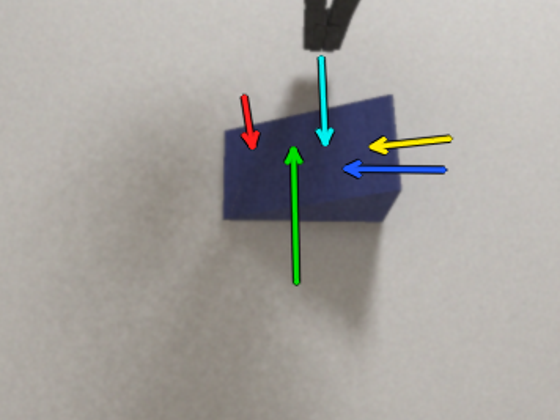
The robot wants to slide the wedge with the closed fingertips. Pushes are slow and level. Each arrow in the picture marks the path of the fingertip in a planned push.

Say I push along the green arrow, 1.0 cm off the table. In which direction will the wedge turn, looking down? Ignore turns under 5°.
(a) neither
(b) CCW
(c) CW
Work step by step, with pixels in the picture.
The push goes from (296, 282) to (293, 149).
In the picture, it goes mostly up.
The center of mass is at (327, 165).
The push's line passes left of the center of mass.
Pushing up, left of the center of mass, turns it clockwise.
Answer: c
